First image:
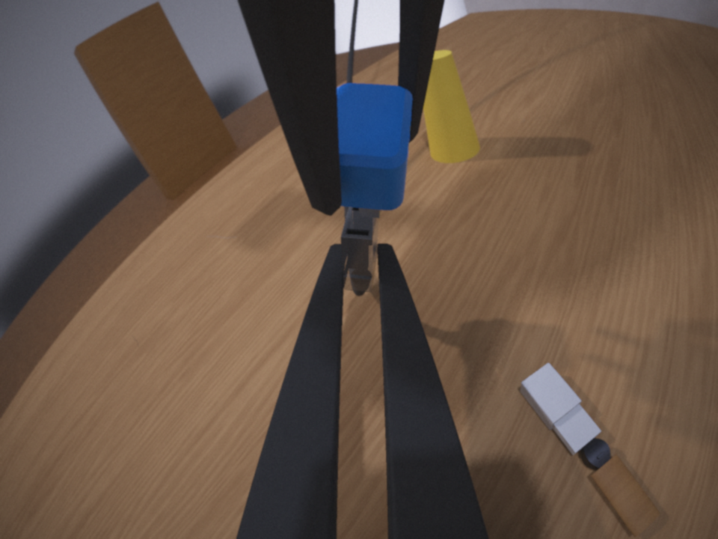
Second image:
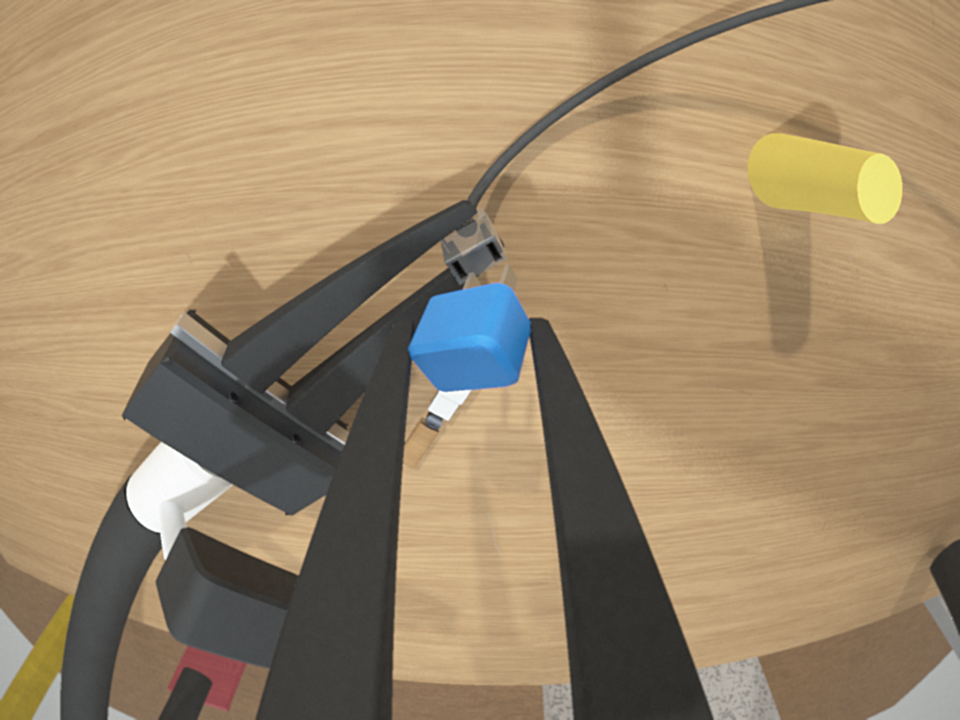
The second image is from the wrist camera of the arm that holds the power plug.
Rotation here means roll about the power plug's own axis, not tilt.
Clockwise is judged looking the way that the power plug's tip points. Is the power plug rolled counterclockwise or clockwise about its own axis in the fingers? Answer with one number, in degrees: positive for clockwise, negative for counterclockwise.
-27

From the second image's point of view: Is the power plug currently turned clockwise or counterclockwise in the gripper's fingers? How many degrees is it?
counterclockwise, 27°

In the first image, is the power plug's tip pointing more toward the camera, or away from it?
away
